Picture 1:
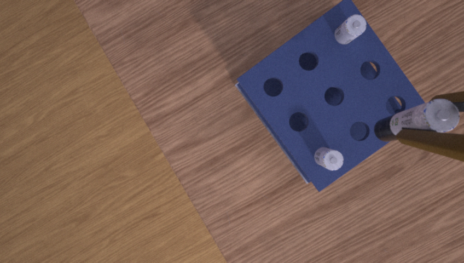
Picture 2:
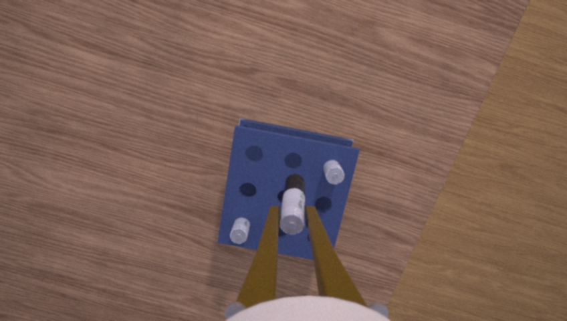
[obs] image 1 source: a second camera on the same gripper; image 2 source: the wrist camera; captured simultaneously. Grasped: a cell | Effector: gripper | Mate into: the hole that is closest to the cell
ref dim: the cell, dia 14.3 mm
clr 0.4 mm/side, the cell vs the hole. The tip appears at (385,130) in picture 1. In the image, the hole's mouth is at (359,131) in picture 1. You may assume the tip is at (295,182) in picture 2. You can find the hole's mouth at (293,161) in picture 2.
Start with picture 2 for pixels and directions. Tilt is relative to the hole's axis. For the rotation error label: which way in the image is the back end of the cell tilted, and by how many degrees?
Left, 4°
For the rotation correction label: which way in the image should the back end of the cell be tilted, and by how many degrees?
Right, 4°
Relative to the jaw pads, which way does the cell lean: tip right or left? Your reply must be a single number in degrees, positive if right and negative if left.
4
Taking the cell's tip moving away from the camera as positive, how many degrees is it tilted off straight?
-9°
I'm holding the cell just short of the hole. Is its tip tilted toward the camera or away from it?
Toward the camera.
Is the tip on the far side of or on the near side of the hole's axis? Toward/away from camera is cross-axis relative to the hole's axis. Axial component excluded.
Far side
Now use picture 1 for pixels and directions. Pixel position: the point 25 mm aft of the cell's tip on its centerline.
(408,123)
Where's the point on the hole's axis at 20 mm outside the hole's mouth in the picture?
(373,132)
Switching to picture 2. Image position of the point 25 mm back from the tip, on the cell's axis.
(293,201)
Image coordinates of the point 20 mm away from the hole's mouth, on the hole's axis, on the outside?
(293,168)
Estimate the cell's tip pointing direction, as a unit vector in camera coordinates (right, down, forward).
[0.07, -0.42, 0.90]
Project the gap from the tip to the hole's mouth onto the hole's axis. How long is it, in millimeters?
41.8 mm
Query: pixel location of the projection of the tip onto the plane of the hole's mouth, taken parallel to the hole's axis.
(294,165)
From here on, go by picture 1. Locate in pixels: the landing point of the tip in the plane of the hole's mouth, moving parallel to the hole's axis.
(355,128)
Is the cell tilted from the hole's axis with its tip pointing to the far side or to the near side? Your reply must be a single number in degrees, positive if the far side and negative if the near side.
5
